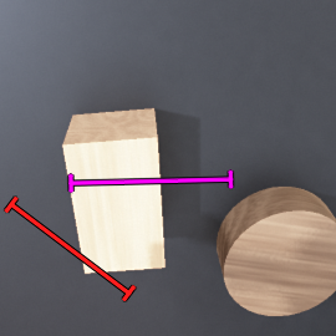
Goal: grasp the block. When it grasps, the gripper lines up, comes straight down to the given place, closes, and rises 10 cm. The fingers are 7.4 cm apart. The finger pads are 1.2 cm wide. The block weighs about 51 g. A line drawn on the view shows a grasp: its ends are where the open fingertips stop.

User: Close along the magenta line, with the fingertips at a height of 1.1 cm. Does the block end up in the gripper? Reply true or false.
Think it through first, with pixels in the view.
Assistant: Open fingertips: (70, 183) and (230, 179)
Way in: clear.
The fingers overlap it by 2.7 cm from their tips.
Width at the pads: 3.6 cm
Once gripped, the pads press on it head-on.
Weight: about 51 g
Center of mass: (119, 191), 0.1 cm horizontally from the middle of where it's gripped
The pads can hold that.
Answer: true
